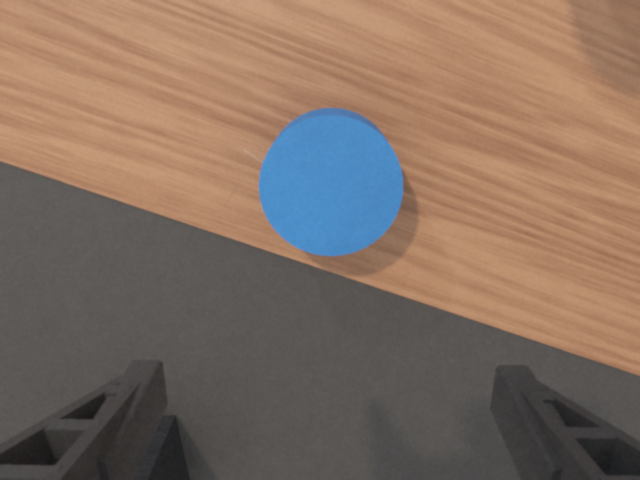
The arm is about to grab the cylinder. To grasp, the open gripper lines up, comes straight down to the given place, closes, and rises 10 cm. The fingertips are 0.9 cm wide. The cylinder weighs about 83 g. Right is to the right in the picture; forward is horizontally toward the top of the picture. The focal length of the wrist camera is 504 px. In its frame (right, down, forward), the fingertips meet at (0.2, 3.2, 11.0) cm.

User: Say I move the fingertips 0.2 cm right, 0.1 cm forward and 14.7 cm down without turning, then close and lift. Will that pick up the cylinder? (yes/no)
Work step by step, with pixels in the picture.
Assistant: Open fingertips: (261, 197) and (405, 198)
Their height above the table: 0.4 cm
Way in: clear.
The fingers overlap it by 2.6 cm from their tips.
Width at the pads: 6.1 cm
Once gripped, the pads press on it about 10° from head-on.
Weight: about 83 g
Center of mass: (330, 181), 1.1 cm horizontally from the middle of where it's gripped
The pads can hold that.
Answer: yes
